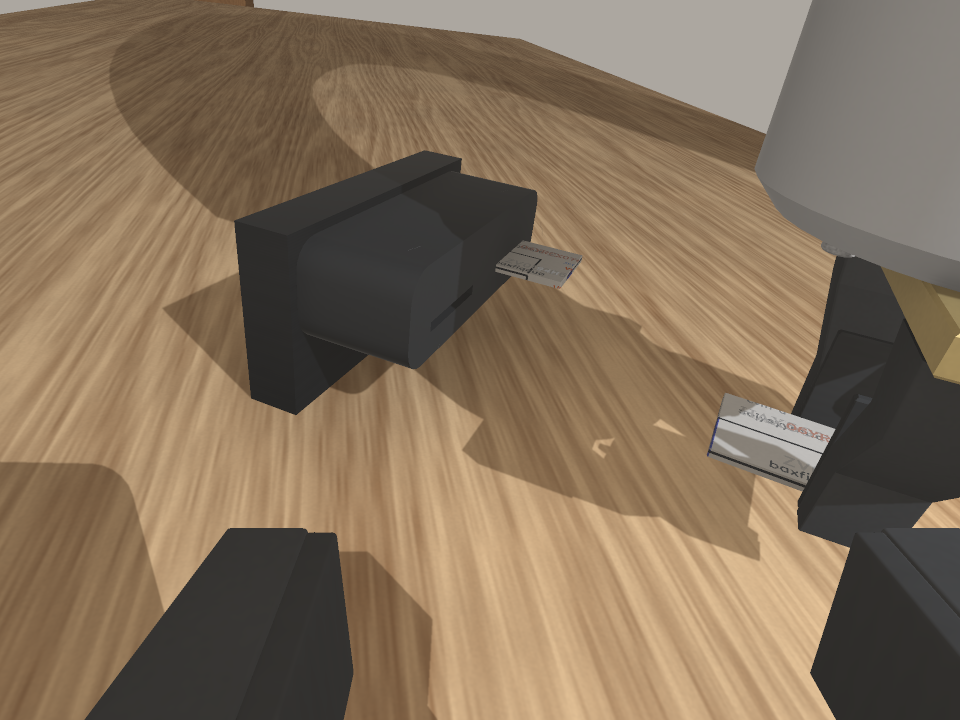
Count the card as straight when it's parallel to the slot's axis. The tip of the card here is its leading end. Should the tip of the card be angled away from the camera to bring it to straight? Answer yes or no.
no
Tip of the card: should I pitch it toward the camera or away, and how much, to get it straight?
Toward, 3.8°
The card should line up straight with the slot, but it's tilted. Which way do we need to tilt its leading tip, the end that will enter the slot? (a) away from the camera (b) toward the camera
b
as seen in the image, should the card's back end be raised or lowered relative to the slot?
it should be raised.
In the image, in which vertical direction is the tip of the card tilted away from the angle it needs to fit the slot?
Up
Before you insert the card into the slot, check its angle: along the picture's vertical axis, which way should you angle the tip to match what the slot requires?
Down
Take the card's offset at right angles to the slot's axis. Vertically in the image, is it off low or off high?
Low
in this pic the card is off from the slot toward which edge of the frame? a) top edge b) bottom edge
b
